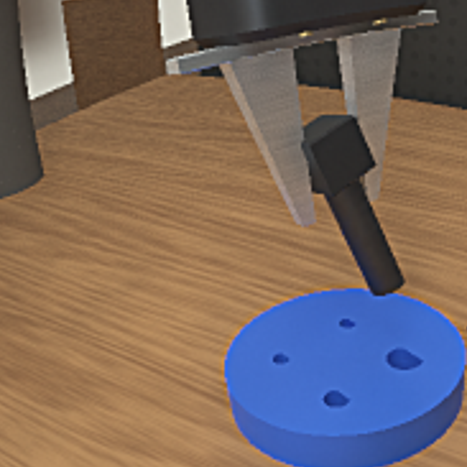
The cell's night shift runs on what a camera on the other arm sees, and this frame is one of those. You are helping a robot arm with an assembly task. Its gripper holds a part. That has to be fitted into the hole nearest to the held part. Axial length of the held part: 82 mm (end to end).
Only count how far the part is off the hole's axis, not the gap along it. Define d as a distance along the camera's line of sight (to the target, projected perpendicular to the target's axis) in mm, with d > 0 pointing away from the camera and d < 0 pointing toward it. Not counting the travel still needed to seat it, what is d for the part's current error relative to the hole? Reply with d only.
10

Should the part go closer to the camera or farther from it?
Closer

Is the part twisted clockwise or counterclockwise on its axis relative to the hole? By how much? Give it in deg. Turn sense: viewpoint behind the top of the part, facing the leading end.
Clockwise, 2°

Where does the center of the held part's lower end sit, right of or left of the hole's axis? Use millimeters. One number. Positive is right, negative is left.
-7

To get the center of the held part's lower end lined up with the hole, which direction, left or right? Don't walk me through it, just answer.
Right

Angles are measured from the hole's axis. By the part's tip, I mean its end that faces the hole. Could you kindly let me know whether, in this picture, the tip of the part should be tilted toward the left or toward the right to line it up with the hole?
The tip should be tilted toward the left.

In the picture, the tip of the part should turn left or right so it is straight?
left

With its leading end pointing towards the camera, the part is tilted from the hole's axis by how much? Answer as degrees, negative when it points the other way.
-1
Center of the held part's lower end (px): [388, 284]
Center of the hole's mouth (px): [404, 358]
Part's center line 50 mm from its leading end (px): [345, 192]
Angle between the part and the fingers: 17°
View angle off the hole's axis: 53°
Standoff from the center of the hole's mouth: 35 mm
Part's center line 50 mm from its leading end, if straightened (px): [387, 184]
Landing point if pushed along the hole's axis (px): [389, 345]
